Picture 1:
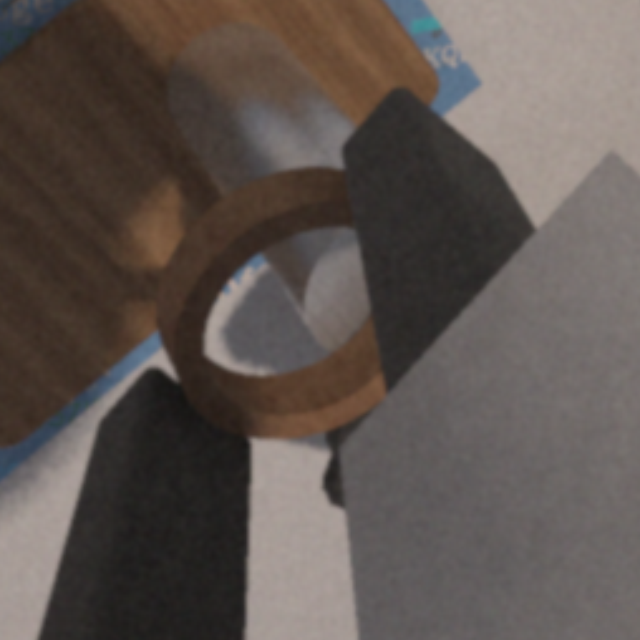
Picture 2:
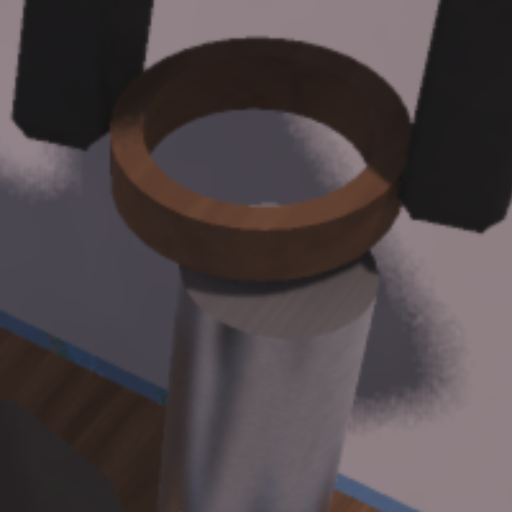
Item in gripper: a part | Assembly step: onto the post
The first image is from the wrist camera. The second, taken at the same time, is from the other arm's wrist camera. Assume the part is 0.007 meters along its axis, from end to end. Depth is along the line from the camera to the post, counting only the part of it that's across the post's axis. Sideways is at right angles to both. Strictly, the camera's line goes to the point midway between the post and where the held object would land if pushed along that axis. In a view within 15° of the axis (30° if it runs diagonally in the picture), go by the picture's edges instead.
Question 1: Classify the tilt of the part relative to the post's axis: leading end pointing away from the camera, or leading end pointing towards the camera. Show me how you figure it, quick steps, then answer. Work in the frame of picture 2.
If it were straight, the part would be seen about 50° from end-on
It's seen about 48° from end-on
Its tail end leans 50 - 48 = 2° towards the camera, so its leading end points away from the camera
Final answer: away
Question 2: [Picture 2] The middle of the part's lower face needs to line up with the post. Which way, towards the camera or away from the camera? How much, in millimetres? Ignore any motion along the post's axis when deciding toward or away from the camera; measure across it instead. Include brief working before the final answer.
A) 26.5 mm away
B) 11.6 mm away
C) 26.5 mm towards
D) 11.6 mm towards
Picture 2: leading end at [255, 180], post at [278, 268]
Picture 1: leading end at [289, 286], post at [386, 288]
Let g be the gap along the axis, d the offset away from picture 2's camera, and s the offset to the right in picture 2
s ≈ -3.4 mm
In picture 2 it looks 8.5 mm out along the axis: 0.74 g + 0.68 d + 0.01 s = 8.5
In picture 1 it looks -6.4 mm out along the axis: 0.63 g - 0.7 d - 0.33 s = -6.4
Solving: g = 0.9 mm, d = 11.6 mm
Final answer: D
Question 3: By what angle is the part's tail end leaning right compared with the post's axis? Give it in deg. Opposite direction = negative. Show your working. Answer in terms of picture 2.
Leading end at [255, 180]
10 mm back along its center line: [260, 103]
If it were straight, that would be at [265, 101]
The difference has a component of 4.6 px left
At about 10.48 px/mm, that's 4.6 / 10.48 = 0.4 mm
Its tail end leans asin(0.4 / 10) = 2° that way, so its leading end points right
Final answer: -2
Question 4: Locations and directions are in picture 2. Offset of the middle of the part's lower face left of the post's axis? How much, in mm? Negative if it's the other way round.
3.4
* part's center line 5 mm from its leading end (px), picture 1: [305, 313]
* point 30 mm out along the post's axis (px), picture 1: [512, 453]
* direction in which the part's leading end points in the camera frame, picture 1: [-0.35, -0.43, 0.83]
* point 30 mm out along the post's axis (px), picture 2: [318, 4]
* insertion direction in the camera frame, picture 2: [0.04, 0.70, 0.71]
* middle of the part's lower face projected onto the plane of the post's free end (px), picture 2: [254, 187]
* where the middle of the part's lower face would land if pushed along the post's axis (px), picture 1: [286, 281]
